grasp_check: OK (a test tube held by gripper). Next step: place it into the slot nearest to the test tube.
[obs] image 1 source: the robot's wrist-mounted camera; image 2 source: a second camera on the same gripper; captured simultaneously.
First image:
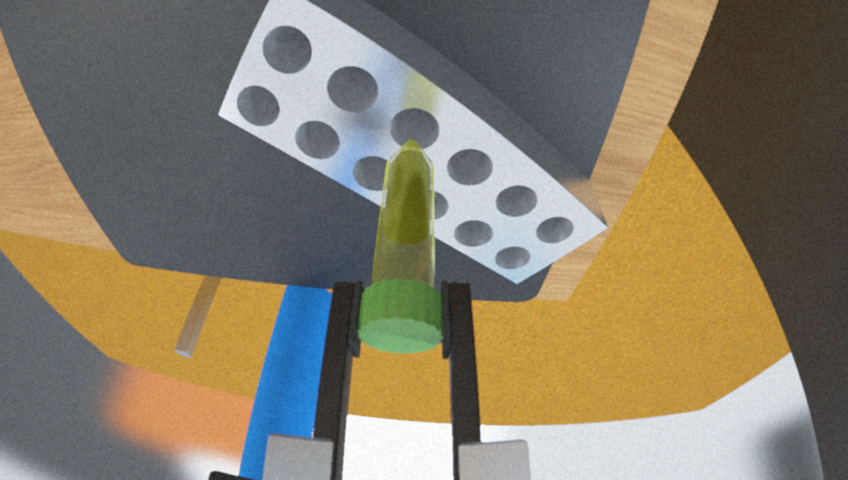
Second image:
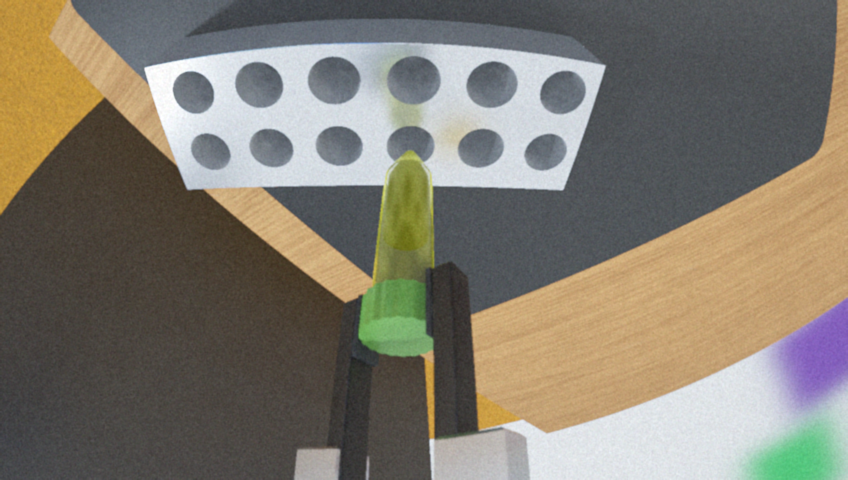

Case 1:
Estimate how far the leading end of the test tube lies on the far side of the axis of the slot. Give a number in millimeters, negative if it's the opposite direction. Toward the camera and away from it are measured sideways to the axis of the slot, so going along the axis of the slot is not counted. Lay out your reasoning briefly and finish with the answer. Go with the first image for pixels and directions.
The first image: tip at [411, 143], slot at [414, 129]
The second image: tip at [410, 154], slot at [410, 146]
Let g be the gap along the axis, d the offset away from the first image's camera, and s the offset to the right in the first image
s ≈ -0.3 mm
In the first image it looks 6.3 mm out along the axis: 0.53 g + 0.85 d = 6.3
In the second image it looks 3.7 mm out along the axis: 0.55 g - 0.76 d + 0.36 s = 3.7
Solving: g = 9.2 mm, d = 1.7 mm
Final answer: 1.7
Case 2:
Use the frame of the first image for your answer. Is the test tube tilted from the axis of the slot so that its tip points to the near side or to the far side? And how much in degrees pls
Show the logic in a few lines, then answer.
Tip at [411, 143]
50 mm back along its center line: [406, 228]
If it were straight, that would be at [400, 224]
The difference has a component of 3.0 px to the far side
At about 1.96 px/mm, that's 3.0 / 1.96 = 1.5 mm
Its tail end leans asin(1.5 / 50) = 2° that way, so its tip points to the near side
Final answer: near side, 2°
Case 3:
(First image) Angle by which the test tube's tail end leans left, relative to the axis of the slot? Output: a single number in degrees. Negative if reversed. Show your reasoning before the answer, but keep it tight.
Tip at [411, 143]
50 mm back along its center line: [406, 228]
If it were straight, that would be at [400, 224]
The difference has a component of 6.7 px right
At about 2.86 px/mm, that's 6.7 / 2.86 = 2.3 mm
Its tail end leans asin(2.3 / 50) = 3° that way, so its tip points left
Final answer: -3
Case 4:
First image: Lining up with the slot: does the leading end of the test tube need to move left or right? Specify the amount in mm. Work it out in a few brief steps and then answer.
Tip at [411, 143], slot at [414, 129]
Gap along the axis ≈ 9.2 mm
Pushed straight in, it lands at [413, 132]
Its miss has a component of 0.7 px left
Scale that way ≈ 2.17 px/mm
Offset = 0.7 / 2.17 = 0.3 mm
Final answer: right, 0.3 mm
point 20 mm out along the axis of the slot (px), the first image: [410, 154]
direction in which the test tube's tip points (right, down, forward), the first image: [0.02, -0.77, 0.64]
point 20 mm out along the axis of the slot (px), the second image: [411, 171]
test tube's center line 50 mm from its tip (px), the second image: [405, 234]
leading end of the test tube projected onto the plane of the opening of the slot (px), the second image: [409, 143]
